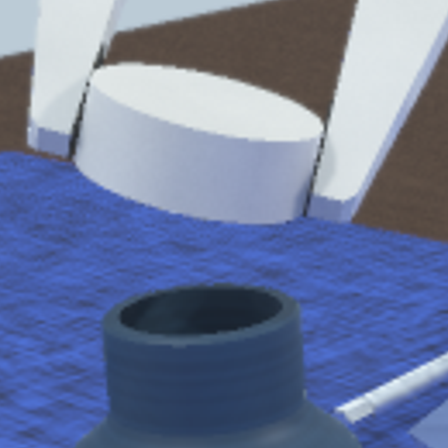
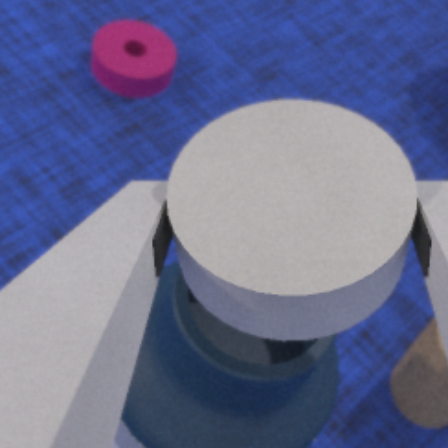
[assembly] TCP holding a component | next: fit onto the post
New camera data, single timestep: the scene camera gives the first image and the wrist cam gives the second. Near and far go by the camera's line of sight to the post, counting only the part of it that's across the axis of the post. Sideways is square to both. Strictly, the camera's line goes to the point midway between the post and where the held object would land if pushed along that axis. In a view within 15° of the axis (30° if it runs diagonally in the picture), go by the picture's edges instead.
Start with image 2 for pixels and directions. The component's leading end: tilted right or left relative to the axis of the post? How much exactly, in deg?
Right, 15.5 deg
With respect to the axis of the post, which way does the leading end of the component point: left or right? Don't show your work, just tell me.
Right
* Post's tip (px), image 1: [200, 310]
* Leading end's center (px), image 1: [189, 183]
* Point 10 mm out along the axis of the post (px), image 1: [196, 254]
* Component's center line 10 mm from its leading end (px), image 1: [202, 127]
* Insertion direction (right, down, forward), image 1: [0.06, 0.93, 0.36]
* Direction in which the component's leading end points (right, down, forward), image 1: [-0.22, 0.90, 0.38]
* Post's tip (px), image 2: [259, 298]
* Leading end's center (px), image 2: [291, 239]
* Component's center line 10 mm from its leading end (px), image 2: [291, 204]
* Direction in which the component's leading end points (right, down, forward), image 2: [0.00, 0.60, 0.80]
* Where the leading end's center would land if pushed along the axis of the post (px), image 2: [259, 299]
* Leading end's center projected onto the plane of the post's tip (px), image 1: [199, 310]
